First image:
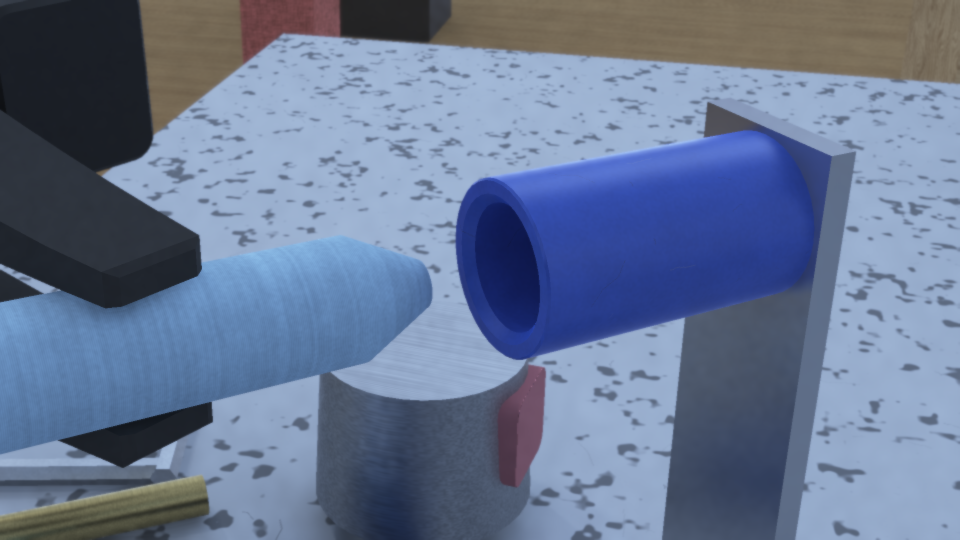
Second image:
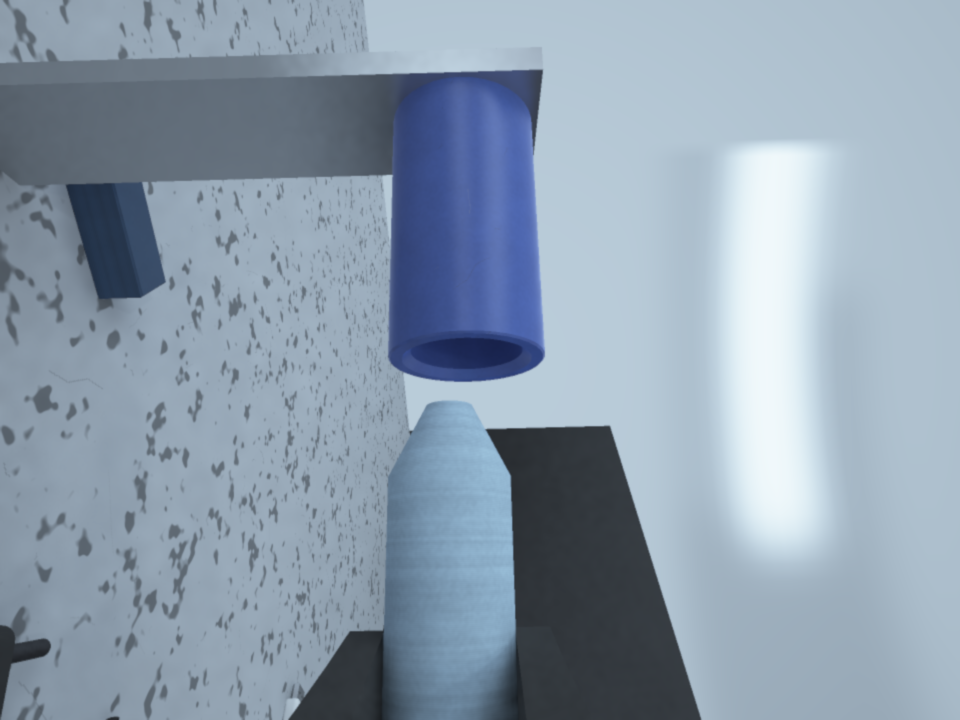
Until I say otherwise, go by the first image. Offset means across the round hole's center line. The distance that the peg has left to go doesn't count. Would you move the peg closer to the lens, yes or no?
Yes
